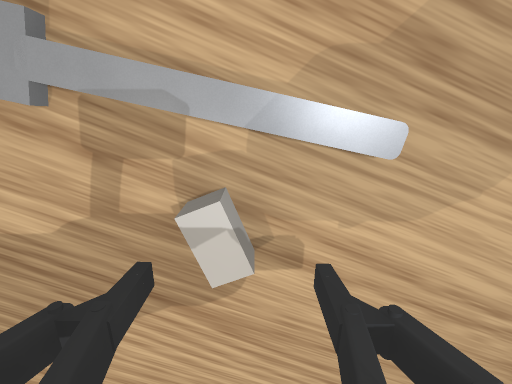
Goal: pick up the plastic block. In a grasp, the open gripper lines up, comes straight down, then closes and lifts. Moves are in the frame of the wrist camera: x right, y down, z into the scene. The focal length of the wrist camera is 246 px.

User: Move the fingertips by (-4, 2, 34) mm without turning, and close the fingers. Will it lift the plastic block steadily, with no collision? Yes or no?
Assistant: Yes

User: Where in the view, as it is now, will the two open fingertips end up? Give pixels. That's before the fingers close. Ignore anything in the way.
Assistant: (168, 258) and (294, 260)

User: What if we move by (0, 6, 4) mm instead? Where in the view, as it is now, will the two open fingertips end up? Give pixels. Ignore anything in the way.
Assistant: (156, 284) and (312, 285)
